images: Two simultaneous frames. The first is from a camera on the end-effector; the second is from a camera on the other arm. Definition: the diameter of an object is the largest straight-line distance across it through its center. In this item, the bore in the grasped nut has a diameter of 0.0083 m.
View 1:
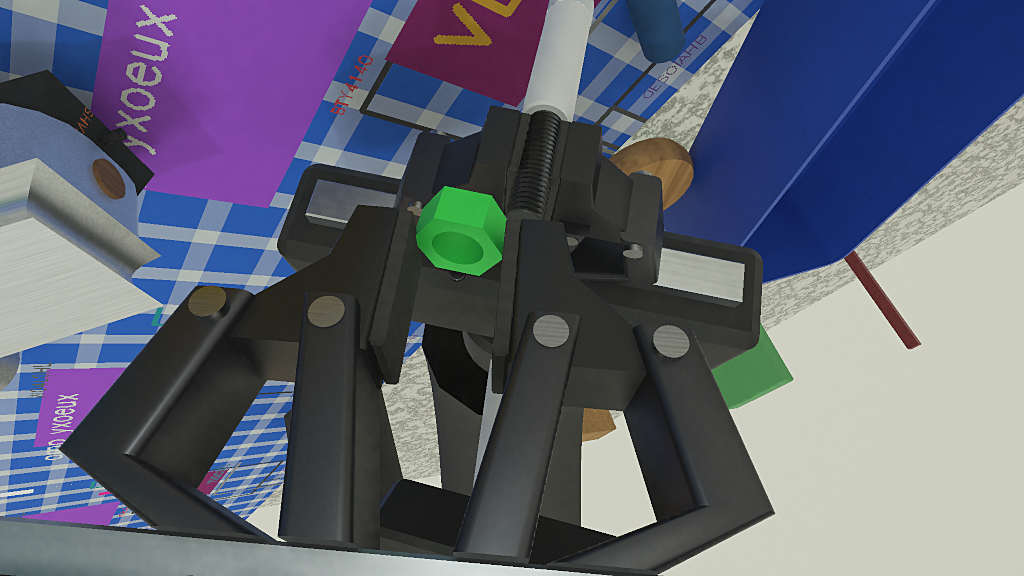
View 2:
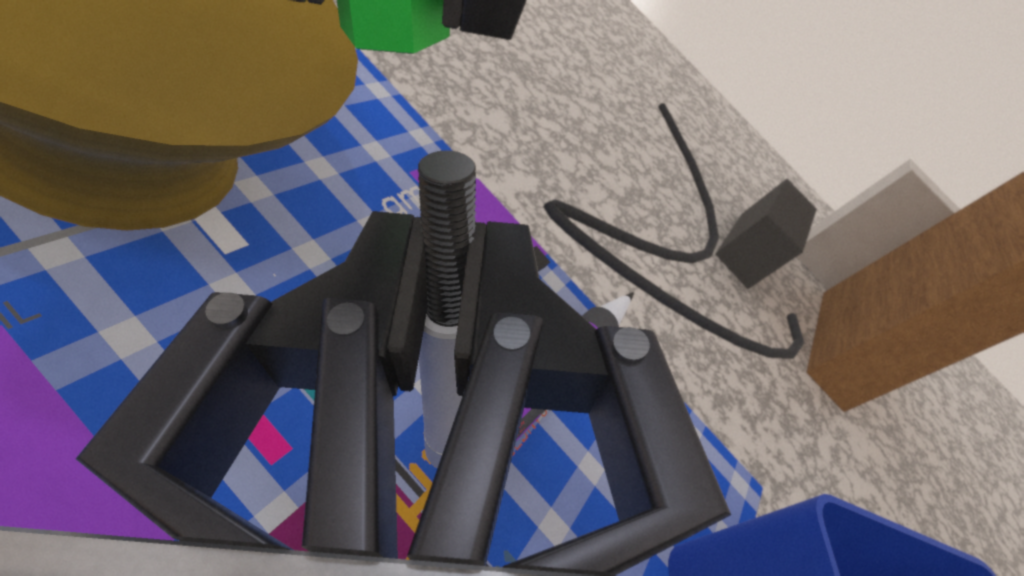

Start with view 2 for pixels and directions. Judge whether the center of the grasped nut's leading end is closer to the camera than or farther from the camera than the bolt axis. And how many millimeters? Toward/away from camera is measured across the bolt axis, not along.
14.7 mm farther
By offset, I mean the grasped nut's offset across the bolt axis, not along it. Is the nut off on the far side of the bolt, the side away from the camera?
Yes
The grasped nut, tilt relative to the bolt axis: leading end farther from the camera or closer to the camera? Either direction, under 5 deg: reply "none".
none
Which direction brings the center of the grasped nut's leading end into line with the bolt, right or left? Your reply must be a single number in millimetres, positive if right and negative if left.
+6.0
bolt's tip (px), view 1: (523, 223)
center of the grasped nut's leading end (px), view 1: (467, 216)
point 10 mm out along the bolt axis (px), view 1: (513, 265)
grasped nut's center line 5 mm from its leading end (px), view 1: (460, 239)
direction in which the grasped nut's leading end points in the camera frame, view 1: [0.18, -0.82, 0.54]
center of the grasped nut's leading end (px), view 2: (395, 33)
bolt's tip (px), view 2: (447, 165)
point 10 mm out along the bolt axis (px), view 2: (445, 93)
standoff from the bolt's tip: 11.2 mm
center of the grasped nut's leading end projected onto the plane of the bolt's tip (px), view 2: (401, 110)
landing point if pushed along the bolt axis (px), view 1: (481, 166)
